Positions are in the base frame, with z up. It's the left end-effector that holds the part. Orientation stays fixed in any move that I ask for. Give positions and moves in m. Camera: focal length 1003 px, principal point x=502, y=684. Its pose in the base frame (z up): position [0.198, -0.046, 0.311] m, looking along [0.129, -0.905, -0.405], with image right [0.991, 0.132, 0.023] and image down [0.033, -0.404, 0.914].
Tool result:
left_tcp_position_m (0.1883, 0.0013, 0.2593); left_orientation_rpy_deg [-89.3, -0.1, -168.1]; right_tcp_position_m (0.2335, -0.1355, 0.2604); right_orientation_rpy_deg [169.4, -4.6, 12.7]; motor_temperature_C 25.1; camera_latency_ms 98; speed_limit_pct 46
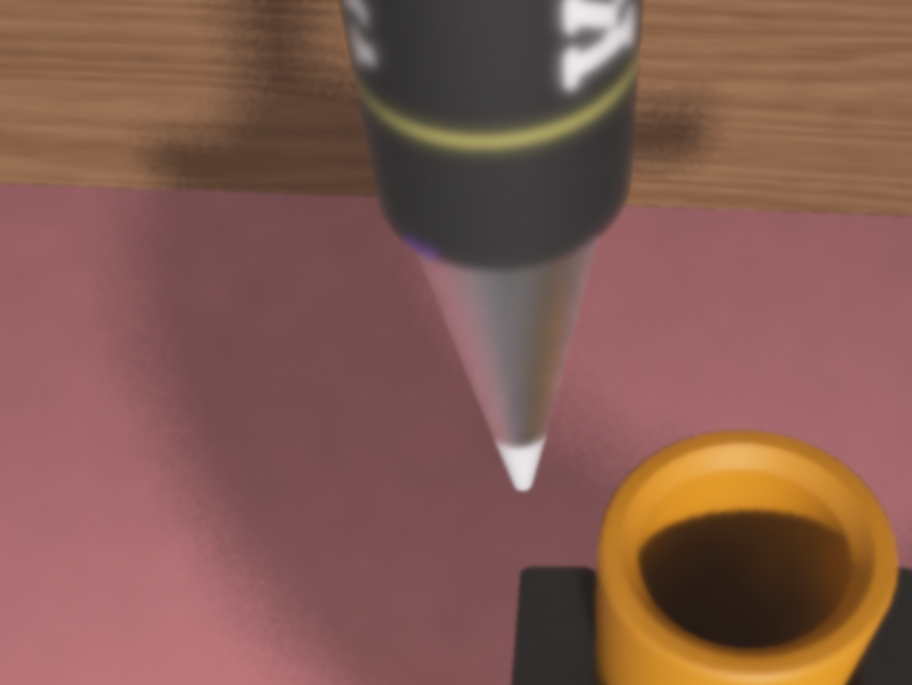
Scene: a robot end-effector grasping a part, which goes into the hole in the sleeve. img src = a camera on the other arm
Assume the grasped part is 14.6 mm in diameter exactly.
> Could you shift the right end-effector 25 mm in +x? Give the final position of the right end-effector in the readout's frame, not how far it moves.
(0.2585, -0.1355, 0.2604)

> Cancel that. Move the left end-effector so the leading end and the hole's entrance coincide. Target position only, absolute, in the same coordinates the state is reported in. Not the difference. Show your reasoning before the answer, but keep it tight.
Now at (0.1883, 0.0013, 0.2593)
Move by (0.0177, 0.0029, 0.0069)
x: 0.1883 + 0.0177 = 0.2060
y: 0.0013 + 0.0029 = 0.0042
z: 0.2593 + 0.0069 = 0.2662
Answer: (0.2060, 0.0042, 0.2662)
